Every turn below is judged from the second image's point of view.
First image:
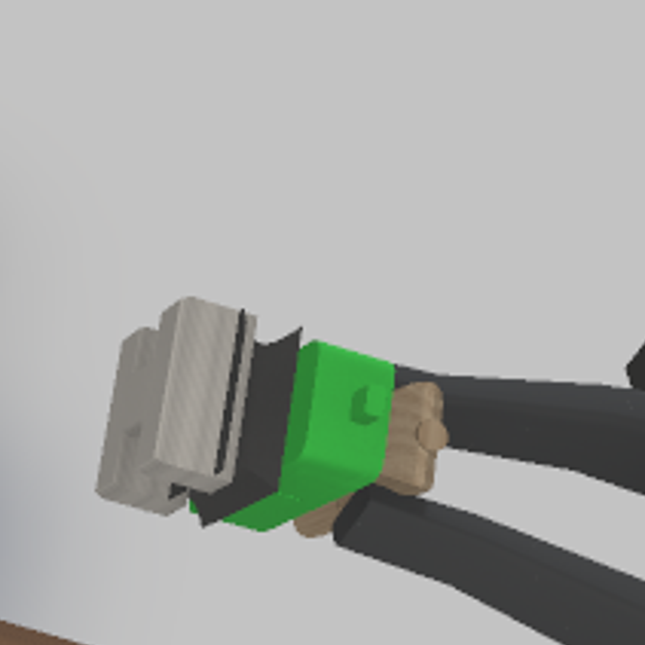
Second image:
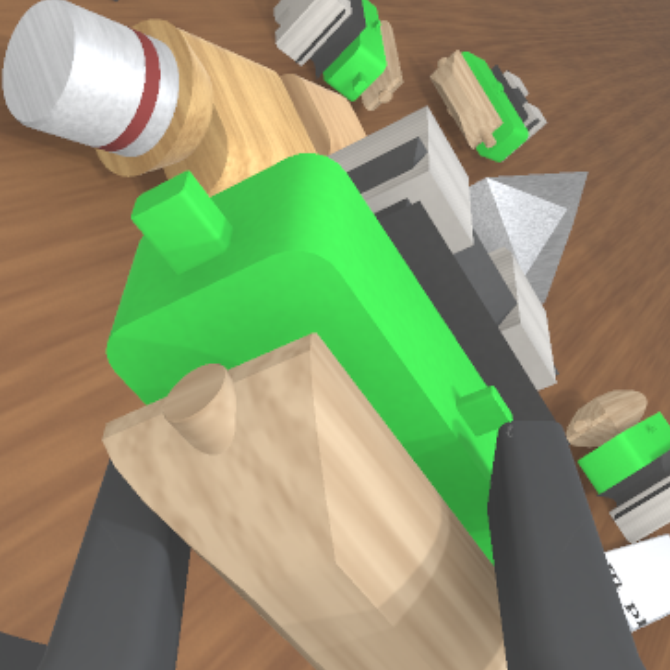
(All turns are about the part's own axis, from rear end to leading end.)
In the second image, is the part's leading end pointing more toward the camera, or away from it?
Away

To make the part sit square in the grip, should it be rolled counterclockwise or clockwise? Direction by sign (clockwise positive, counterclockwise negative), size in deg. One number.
+31
